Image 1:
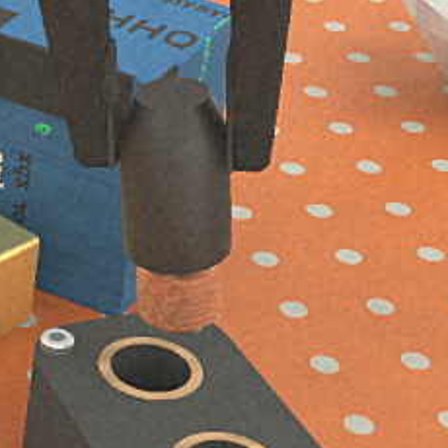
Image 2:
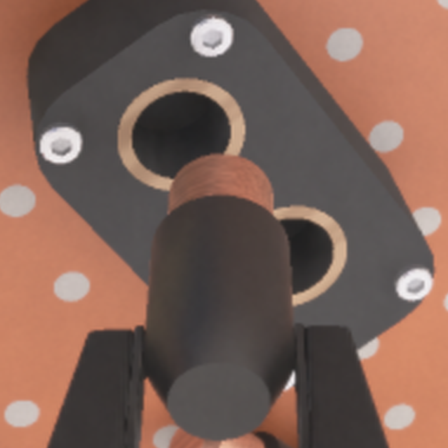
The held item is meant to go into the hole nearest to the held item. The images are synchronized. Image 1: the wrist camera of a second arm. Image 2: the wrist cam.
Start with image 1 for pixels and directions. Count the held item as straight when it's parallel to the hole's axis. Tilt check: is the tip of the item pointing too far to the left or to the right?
right

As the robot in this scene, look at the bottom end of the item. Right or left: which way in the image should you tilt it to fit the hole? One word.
left

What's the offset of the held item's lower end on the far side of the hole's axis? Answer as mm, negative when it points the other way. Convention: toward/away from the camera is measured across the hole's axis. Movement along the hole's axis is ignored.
-1.7

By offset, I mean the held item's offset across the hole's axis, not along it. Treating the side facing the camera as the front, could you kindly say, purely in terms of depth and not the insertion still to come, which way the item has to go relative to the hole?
Toward the back
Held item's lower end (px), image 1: [180, 317]
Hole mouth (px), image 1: [150, 367]
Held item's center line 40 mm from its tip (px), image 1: [172, 100]
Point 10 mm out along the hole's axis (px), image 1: [158, 319]
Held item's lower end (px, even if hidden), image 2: [221, 189]
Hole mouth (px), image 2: [181, 135]
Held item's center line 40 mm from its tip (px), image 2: [219, 394]
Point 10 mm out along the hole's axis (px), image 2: [192, 172]
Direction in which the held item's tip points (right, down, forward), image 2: [-0.05, -0.50, 0.86]
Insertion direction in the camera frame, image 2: [-0.22, -0.46, 0.86]
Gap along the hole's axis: 12.4 mm
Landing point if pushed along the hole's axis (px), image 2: [206, 143]
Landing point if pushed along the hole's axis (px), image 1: [169, 377]
